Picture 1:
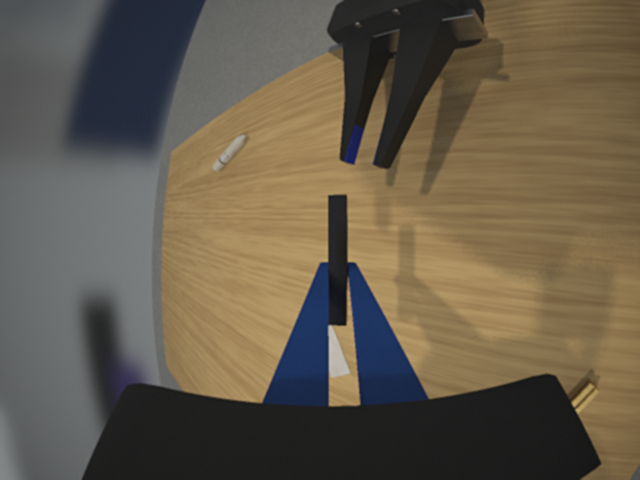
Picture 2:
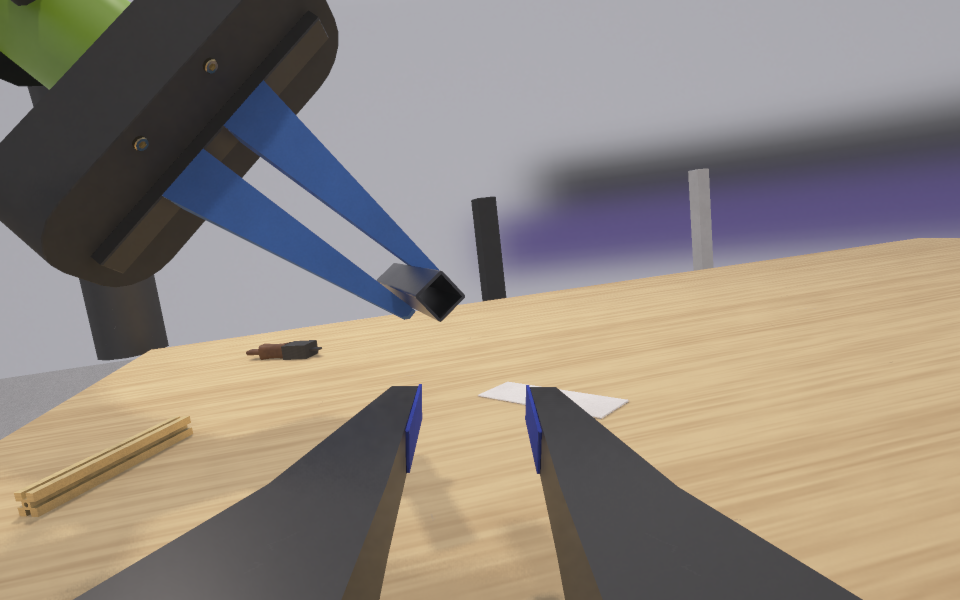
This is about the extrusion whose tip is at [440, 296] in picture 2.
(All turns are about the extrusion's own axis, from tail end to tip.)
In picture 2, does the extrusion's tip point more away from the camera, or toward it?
toward
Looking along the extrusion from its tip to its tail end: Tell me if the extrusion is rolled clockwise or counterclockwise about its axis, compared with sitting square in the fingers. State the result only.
clockwise
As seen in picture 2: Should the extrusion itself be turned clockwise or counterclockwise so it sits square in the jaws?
counterclockwise
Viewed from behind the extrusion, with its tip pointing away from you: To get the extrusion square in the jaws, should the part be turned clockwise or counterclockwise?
clockwise
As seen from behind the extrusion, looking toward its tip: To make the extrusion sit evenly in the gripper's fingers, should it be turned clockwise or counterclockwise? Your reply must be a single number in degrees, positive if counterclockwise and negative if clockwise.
-7
